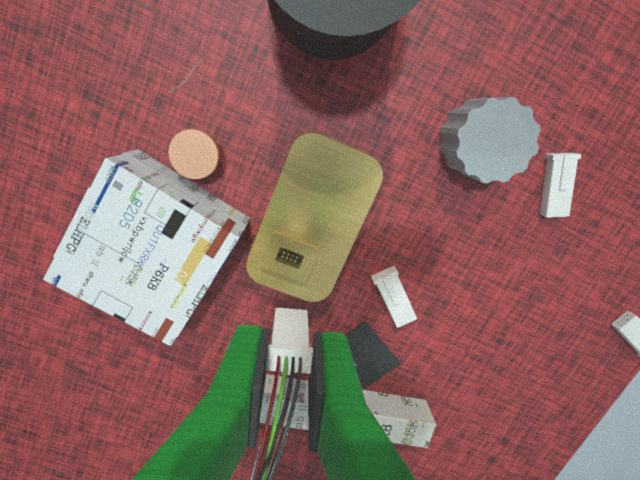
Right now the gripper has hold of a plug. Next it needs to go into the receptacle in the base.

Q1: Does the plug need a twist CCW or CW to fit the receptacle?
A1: It needs a 16° twist CW.
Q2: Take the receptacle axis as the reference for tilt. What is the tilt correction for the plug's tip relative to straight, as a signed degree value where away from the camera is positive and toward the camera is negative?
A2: -3°
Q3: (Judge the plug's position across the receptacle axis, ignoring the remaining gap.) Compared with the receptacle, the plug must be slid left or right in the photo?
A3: Left
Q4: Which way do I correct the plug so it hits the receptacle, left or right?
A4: left
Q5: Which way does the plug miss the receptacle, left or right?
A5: right
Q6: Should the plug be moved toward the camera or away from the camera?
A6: toward the camera
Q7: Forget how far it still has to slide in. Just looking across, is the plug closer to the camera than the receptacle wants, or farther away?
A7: farther away
